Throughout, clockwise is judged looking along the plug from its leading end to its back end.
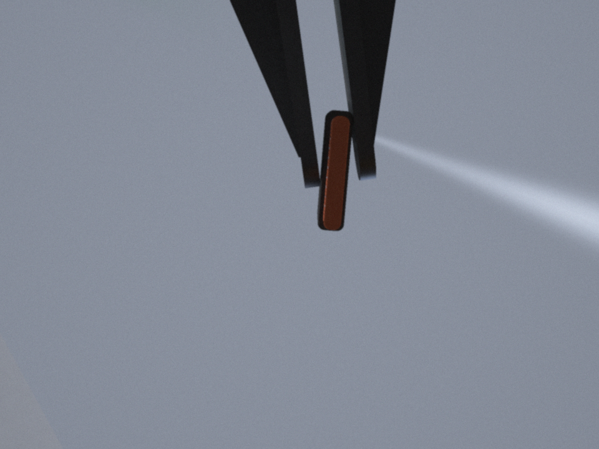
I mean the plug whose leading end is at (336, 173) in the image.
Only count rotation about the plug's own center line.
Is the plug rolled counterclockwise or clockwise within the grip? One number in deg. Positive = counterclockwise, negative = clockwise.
-12
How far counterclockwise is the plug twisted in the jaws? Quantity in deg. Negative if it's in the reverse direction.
-12
